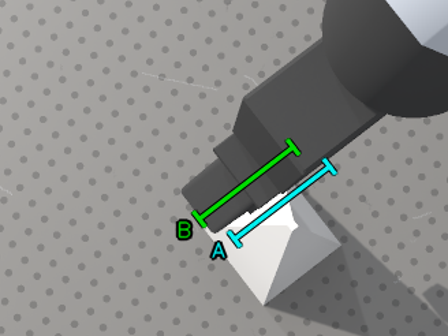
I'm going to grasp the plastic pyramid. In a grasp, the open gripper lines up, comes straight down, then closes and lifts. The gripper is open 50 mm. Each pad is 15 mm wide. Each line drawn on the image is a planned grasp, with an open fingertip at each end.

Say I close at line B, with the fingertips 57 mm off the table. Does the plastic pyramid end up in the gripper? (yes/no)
no
